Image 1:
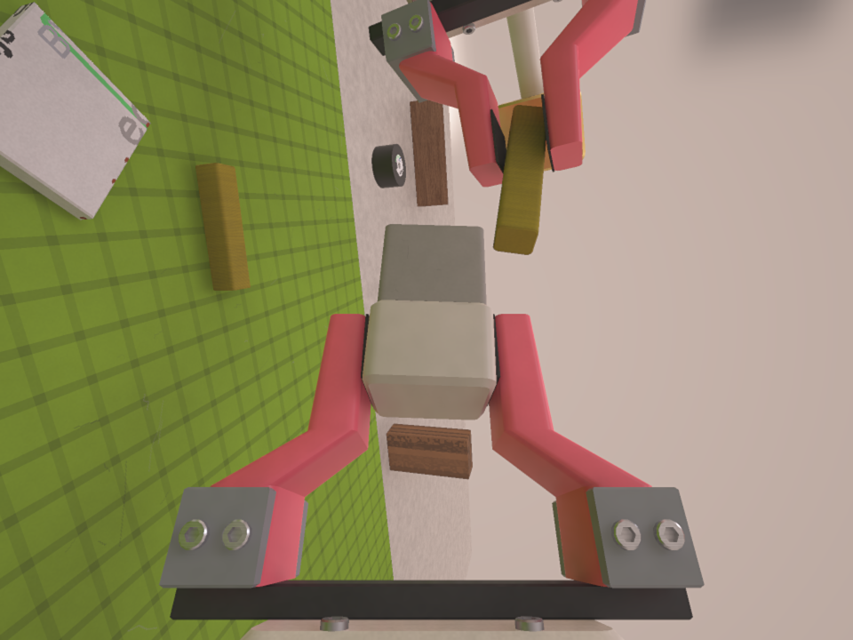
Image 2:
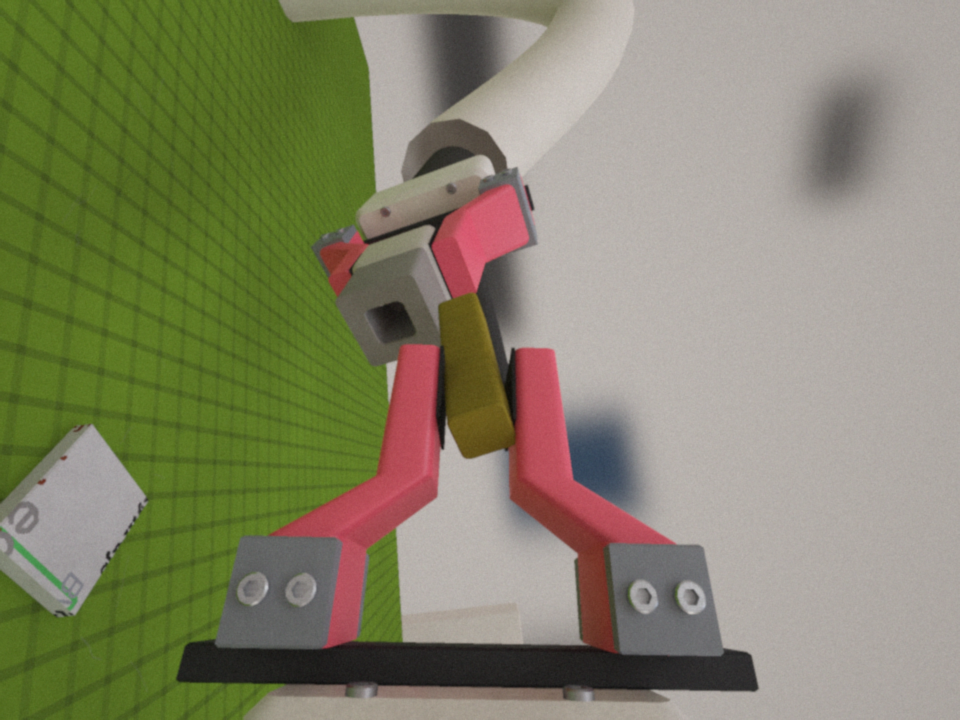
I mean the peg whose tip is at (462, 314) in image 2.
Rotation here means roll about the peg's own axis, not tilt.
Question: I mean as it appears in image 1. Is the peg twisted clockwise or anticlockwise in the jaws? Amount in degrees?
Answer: 20 degrees clockwise
